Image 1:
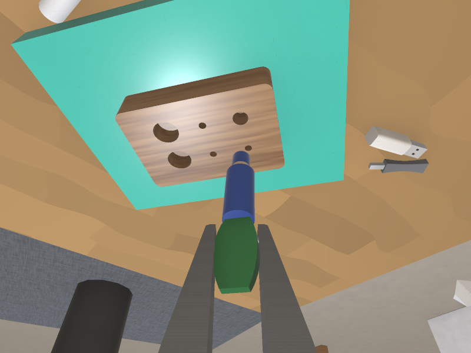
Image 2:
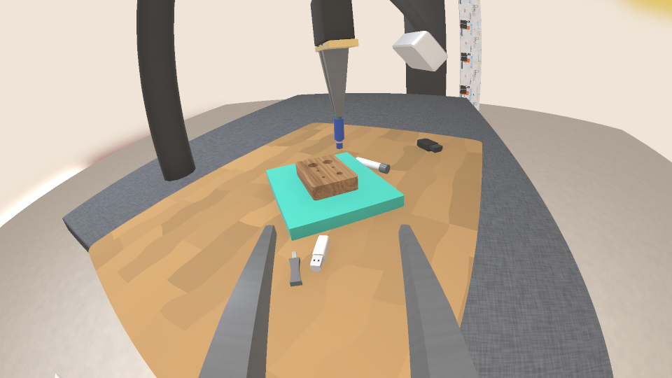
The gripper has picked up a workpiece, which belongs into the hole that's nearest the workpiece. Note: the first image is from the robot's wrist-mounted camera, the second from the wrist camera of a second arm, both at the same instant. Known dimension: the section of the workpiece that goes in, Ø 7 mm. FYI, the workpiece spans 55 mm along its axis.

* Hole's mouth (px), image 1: [240, 118]
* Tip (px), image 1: [241, 157]
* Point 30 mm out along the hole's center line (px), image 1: [240, 161]
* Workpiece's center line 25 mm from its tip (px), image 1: [239, 204]
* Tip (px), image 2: [339, 148]
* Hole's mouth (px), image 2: [339, 173]
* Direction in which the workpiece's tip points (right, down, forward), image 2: [0.03, 0.90, 0.43]
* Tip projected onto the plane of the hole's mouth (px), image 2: [341, 173]
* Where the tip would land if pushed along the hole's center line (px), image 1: [241, 115]
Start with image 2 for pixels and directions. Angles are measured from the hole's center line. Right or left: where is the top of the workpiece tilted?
right
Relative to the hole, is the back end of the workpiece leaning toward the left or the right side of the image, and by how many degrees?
Toward the right side, 2.3 degrees
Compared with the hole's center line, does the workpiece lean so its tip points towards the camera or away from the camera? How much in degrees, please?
2.3 degrees towards
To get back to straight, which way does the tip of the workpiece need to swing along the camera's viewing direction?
Away from the camera
